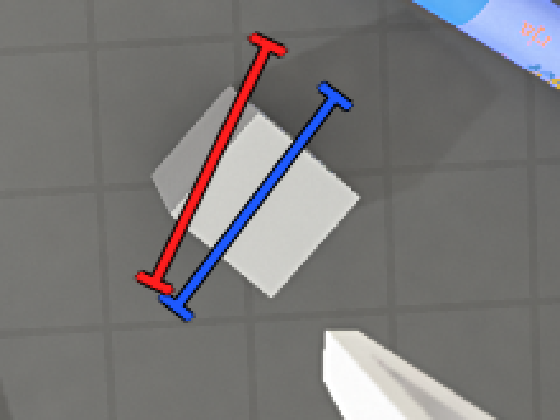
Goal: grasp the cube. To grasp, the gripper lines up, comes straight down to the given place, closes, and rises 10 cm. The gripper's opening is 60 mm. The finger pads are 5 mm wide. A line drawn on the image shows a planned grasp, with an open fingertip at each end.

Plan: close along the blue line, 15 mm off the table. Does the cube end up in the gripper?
Yes
